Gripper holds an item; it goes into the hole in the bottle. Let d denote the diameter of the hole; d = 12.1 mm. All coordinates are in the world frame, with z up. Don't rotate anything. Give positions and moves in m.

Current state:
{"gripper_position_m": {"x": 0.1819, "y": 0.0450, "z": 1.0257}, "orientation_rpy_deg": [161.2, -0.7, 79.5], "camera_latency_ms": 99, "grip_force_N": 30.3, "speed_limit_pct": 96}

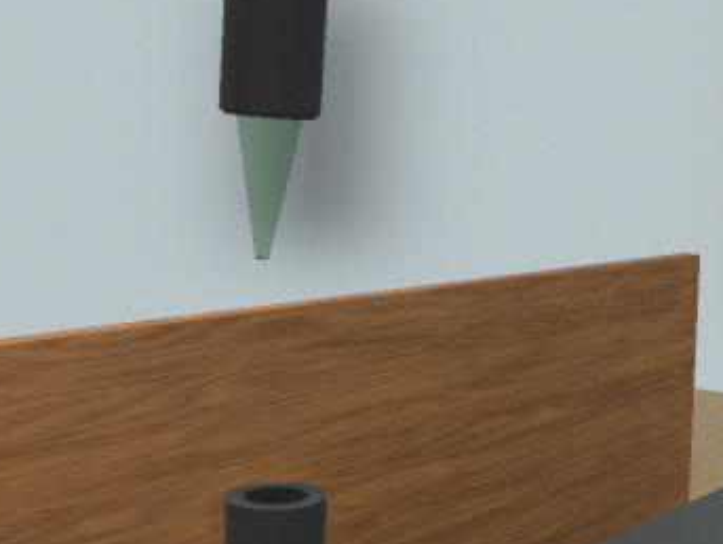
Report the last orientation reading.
[161.2, -0.7, 79.5]

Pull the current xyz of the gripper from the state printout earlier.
{"x": 0.1819, "y": 0.0450, "z": 1.0257}

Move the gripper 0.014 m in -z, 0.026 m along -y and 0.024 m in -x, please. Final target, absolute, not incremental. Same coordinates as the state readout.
{"x": 0.1579, "y": 0.0190, "z": 1.0117}
